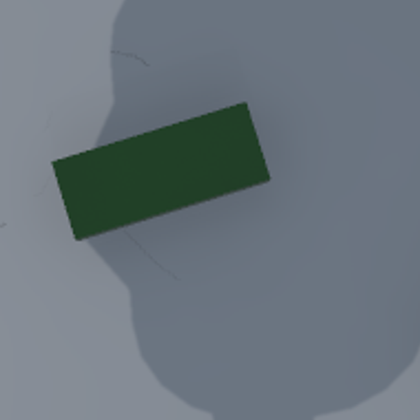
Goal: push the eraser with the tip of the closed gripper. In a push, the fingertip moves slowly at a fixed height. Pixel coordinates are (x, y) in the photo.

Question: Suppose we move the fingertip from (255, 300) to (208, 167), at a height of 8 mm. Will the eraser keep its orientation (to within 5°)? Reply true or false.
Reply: false
